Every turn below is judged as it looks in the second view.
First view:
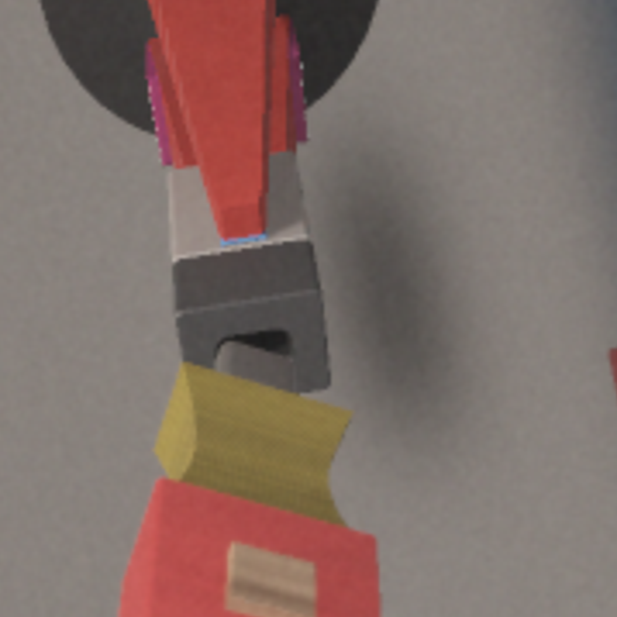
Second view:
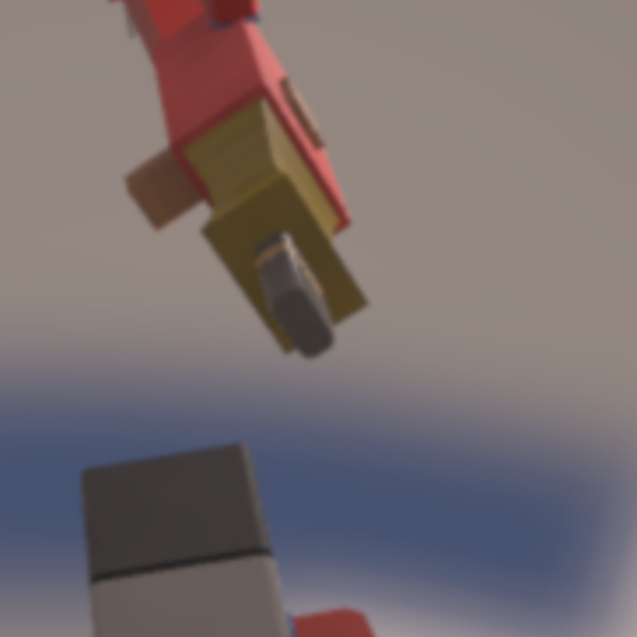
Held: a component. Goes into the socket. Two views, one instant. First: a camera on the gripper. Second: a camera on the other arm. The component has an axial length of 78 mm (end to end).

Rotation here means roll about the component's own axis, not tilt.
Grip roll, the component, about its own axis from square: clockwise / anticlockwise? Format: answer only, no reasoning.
Anticlockwise
